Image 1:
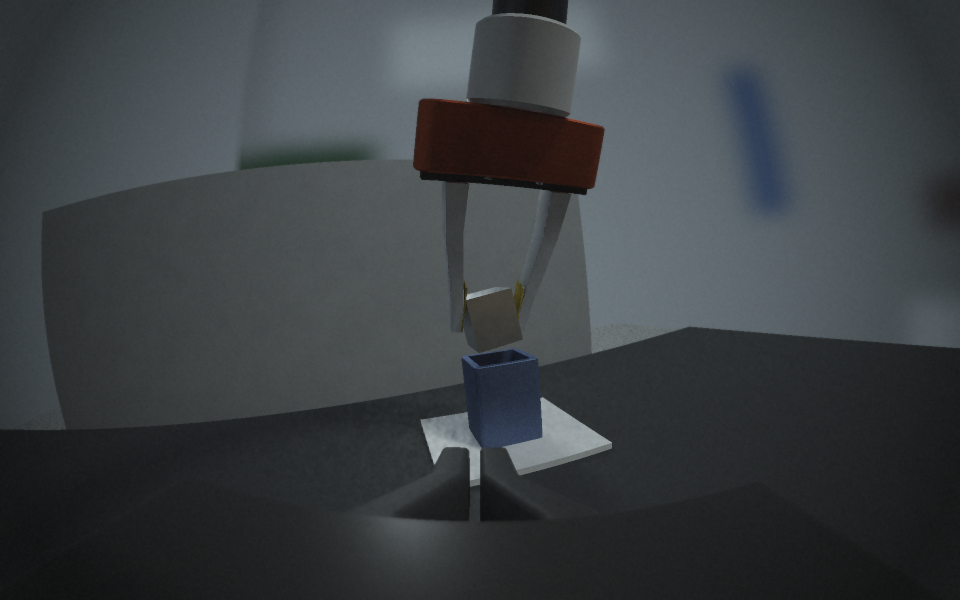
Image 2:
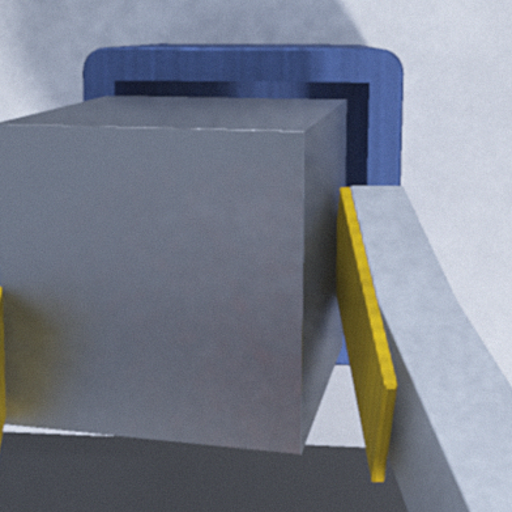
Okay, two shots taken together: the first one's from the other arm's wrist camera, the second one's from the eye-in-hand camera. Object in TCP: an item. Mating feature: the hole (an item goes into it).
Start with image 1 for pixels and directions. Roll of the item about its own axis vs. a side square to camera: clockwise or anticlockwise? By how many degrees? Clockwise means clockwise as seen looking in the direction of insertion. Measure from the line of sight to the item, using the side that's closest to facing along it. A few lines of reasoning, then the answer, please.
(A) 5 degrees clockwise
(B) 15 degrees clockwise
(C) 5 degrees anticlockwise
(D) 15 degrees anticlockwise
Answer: Across its leading end, its midline runs from [473, 348] to [514, 336]
Square to the camera, that would run from [472, 347] to [516, 337]
So it's rolled about 15° anticlockwise
Final answer: D

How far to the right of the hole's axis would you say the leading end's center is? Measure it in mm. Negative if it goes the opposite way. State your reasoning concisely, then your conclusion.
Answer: Leading end at [494, 342], hole at [497, 357]
Gap along the axis ≈ 12.0 mm
Pushed straight in, it lands at [495, 357]
Its miss has a component of 2.1 px to the left
Scale that way ≈ 1.29 px/mm
Offset = 2.1 / 1.29 = 1.6 mm
Final answer: -1.6

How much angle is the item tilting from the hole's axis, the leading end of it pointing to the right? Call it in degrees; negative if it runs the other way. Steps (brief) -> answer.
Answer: Leading end at [494, 342]
30 mm back along its center line: [485, 304]
If it were straight, that would be at [490, 303]
The difference has a component of 5.4 px to the left
At about 1.32 px/mm, that's 5.4 / 1.32 = 4.1 mm
Its back end leans asin(4.1 / 30) = 8° that way, so its leading end points to the right
Final answer: 8

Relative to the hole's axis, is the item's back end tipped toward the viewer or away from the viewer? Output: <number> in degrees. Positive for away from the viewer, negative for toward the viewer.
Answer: -4
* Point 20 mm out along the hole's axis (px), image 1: [495, 332]
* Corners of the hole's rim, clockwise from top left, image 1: [467, 356], [512, 349], [530, 358], [479, 366]
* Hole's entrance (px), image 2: [239, 207]
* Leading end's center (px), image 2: [223, 218]
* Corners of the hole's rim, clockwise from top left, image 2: [114, 80], [369, 82], [364, 334], [115, 326]
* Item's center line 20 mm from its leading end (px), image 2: [188, 248]
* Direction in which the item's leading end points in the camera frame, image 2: [0.26, -0.13, 0.96]
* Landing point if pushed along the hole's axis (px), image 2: [229, 205]

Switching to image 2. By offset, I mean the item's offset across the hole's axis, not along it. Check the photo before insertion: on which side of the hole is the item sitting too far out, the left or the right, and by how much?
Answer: The left, 1.6 mm

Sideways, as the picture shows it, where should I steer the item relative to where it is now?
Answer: Further right
